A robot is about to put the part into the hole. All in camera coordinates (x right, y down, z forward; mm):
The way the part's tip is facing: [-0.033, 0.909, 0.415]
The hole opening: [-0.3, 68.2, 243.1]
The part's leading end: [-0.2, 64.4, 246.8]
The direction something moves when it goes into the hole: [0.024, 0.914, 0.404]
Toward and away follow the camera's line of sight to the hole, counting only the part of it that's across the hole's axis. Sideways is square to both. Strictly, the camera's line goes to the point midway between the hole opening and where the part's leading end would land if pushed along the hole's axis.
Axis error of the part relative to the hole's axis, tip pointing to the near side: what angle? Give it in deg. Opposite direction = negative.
-0.8
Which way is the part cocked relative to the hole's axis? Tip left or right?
Left
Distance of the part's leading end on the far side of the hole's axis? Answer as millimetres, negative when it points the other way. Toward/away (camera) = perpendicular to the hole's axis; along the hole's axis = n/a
5.0
